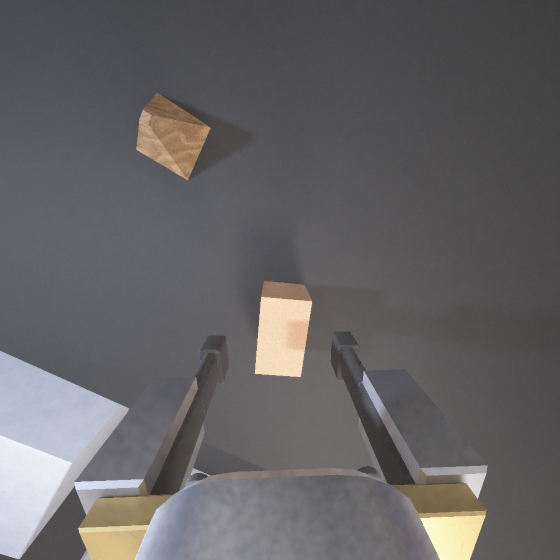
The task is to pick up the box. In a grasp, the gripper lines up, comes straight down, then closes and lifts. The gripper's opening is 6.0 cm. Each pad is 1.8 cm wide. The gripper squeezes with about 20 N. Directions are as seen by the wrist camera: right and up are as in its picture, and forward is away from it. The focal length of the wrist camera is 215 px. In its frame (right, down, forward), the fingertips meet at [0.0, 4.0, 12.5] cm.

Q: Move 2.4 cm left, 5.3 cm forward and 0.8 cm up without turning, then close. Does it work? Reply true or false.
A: false

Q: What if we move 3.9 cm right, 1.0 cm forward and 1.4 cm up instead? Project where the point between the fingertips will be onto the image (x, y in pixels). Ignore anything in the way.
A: [341, 322]

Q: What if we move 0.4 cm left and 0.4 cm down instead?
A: [273, 355]

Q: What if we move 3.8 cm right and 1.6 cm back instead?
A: [355, 360]

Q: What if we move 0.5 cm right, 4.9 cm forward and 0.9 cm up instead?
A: [286, 318]

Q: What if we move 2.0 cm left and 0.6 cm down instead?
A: [245, 359]

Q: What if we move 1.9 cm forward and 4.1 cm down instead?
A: [279, 401]

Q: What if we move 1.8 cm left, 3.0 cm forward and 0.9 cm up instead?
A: [254, 324]

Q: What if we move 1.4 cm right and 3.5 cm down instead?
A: [303, 409]
